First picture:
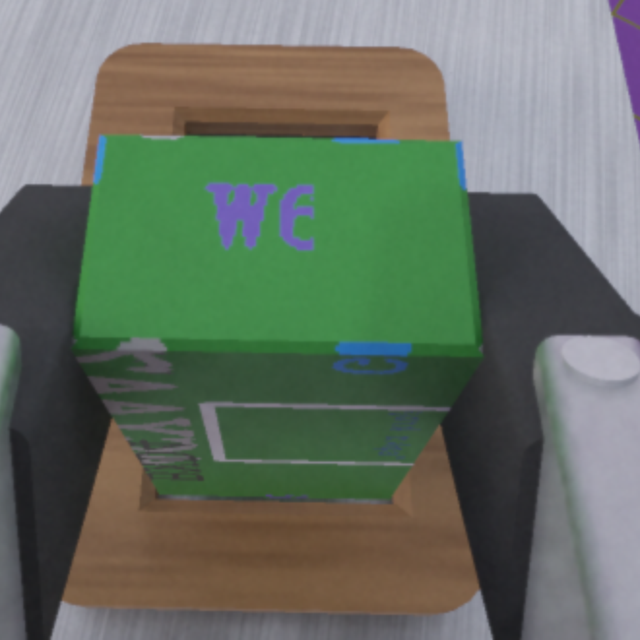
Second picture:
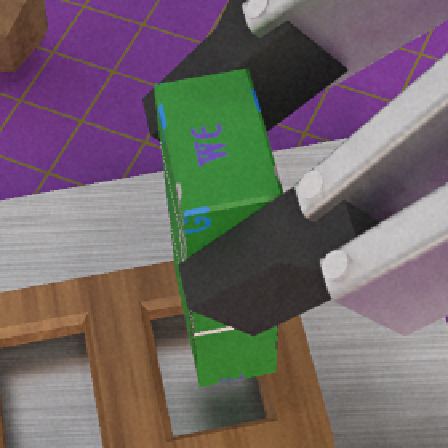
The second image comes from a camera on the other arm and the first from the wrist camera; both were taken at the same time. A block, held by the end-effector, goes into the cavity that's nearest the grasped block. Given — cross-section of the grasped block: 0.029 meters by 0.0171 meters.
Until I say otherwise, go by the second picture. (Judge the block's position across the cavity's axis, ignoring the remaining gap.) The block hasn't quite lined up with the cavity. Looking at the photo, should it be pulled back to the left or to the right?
It should be pulled back to the left.
